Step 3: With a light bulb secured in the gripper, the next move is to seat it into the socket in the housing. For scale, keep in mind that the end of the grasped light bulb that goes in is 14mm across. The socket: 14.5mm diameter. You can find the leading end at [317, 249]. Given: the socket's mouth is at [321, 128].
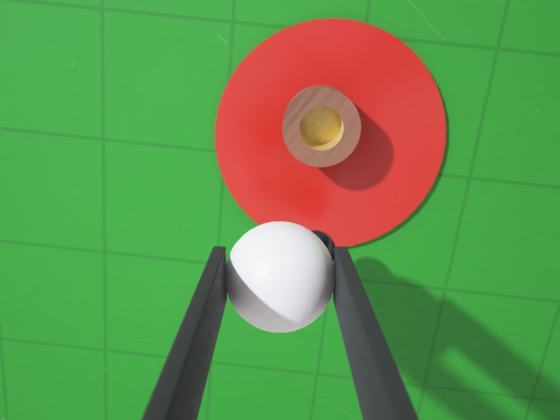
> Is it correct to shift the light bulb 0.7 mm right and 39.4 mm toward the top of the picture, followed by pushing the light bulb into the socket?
No. Tilt the light bulb's rear end 20.4 deg right and 6.7 deg toward the bottom of the picture, pivoting on its leading end. Then make that move, and guide it straight in.
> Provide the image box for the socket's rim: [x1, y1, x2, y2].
[299, 106, 343, 150]
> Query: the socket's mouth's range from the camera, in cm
16.6 cm
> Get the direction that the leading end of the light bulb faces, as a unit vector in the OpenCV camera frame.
[0.39, -0.16, 0.91]
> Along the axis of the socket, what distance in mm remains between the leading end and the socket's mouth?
Hard to tell from nearly end-on: probably 3 to 20 mm. A look from the side would help.
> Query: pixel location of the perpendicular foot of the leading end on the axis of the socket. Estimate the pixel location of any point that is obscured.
[322, 132]
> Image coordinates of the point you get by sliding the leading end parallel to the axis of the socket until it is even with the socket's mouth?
[316, 241]
